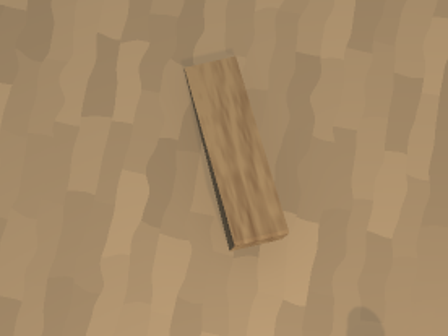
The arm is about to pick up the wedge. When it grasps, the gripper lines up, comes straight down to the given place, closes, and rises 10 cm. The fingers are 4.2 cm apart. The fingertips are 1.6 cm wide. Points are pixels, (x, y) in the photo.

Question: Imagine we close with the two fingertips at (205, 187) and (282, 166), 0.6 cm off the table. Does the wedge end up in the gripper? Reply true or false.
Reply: true
